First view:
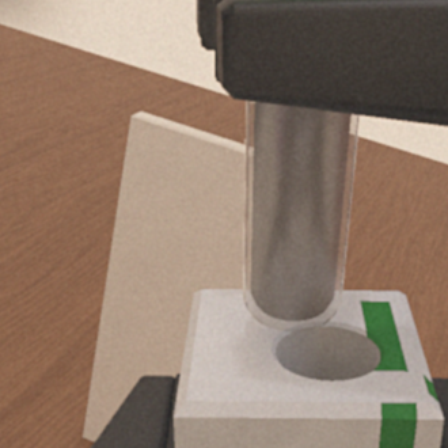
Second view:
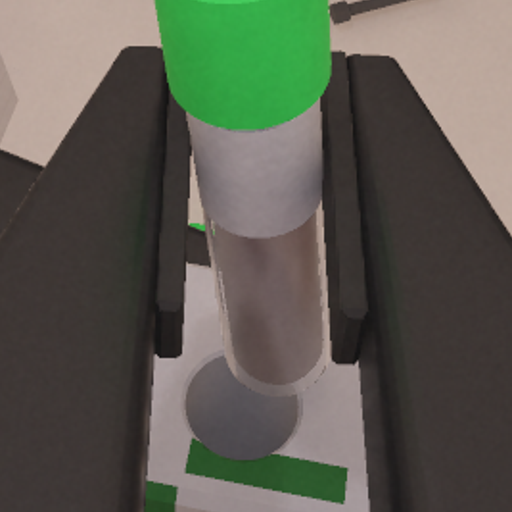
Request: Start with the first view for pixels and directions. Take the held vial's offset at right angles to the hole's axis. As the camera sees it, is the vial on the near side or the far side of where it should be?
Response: the far side
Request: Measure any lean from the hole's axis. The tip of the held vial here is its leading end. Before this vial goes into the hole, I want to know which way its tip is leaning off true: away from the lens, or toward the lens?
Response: Away from the lens
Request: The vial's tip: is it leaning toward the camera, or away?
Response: away
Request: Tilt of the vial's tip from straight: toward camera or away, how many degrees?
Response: Away, 7°
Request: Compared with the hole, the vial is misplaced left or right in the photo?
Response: Left
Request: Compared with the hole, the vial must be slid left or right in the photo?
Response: Right
